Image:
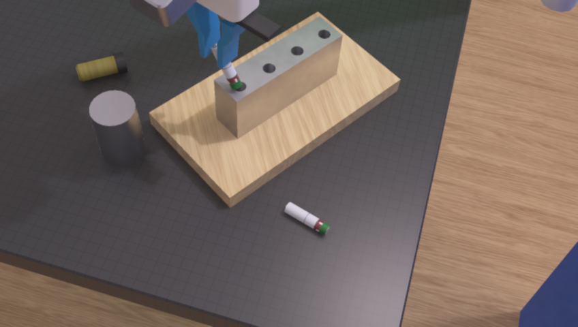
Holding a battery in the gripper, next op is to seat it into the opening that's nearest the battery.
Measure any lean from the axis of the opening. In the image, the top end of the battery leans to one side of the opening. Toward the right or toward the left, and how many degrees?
Toward the left, 23°

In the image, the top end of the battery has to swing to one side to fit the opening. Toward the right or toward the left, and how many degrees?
Toward the right, 23°

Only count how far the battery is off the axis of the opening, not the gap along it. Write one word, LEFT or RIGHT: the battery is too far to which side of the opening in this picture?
LEFT

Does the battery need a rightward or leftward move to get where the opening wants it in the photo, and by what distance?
Rightward, 2.6 mm

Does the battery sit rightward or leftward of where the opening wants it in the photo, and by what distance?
Leftward, 2.6 mm

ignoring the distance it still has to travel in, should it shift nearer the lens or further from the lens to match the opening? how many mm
further from the lens, 2.9 mm

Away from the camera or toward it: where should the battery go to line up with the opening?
Away from it

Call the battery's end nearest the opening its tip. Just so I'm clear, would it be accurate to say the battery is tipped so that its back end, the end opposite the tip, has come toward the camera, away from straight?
No

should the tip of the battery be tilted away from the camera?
yes

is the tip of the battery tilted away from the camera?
no
